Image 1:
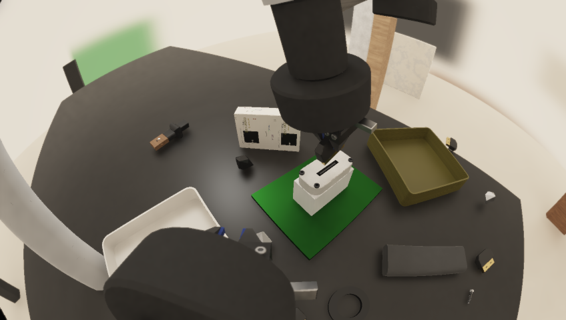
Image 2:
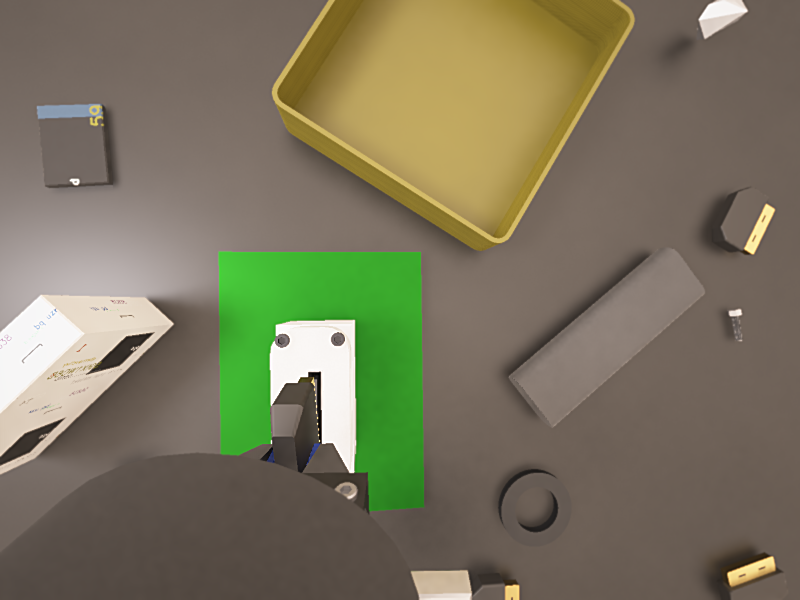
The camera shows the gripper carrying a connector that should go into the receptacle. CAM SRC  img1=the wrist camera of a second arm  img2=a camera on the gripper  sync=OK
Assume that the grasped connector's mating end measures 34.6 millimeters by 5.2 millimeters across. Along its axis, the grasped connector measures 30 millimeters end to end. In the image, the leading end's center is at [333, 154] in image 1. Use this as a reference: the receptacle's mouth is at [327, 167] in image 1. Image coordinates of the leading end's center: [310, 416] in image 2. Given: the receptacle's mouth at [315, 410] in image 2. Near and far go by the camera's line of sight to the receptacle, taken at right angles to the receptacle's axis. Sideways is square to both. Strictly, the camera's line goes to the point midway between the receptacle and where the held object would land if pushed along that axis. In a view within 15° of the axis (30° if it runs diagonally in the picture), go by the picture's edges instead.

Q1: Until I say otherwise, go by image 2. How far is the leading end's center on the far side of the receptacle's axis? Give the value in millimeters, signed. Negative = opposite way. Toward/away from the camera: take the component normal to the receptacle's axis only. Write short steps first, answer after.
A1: Image 2: leading end at [310, 416], receptacle at [315, 410]
Image 1: leading end at [333, 154], receptacle at [327, 167]
Let g be the gap along the axis, d the offset away from image 2's camera, and s the offset to the right in image 2
s ≈ -0.7 mm
In image 2 it looks 2.5 mm out along the axis: 0.3 g + 0.96 d + 0.01 s = 2.5
In image 1 it looks 16.0 mm out along the axis: 0.69 g - 0.38 d - 0.61 s = 16.0
Solving: g = 20.5 mm, d = -3.8 mm
Final answer: -3.8
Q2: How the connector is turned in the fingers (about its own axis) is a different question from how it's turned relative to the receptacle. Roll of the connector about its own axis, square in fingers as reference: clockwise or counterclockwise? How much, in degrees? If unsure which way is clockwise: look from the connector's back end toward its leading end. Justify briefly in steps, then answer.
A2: Across its leading end, its midline runs from [304, 416] to [317, 416]
Square in the fingers, that would run from [304, 416] to [317, 416]
So it's rolled about 0°
Final answer: 0°
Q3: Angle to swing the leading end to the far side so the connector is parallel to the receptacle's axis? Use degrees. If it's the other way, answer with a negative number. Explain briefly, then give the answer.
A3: Leading end at [310, 416]
20 mm back along its center line: [296, 450]
If it were straight, that would be at [302, 433]
The difference has a component of 19.0 px to the far side
At about 2.99 px/mm, that's 19.0 / 2.99 = 6.4 mm
Its back end leans asin(6.4 / 20) = 19° that way, so its leading end points to the near side
Final answer: 19
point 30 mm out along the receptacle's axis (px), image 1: [332, 149]
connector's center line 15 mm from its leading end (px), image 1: [331, 145]
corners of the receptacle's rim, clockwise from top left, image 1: [316, 173], [335, 159], [338, 162], [319, 176]
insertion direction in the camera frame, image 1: [-0.01, 0.72, 0.69]
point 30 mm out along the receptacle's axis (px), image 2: [304, 434]
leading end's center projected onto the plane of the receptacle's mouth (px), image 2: [317, 402]
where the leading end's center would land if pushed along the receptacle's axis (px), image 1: [330, 166]
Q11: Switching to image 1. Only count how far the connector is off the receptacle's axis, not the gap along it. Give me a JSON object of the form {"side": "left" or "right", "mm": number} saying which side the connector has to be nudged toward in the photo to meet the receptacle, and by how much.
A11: {"side": "left", "mm": 2.7}
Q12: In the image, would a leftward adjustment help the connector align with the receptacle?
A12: Yes
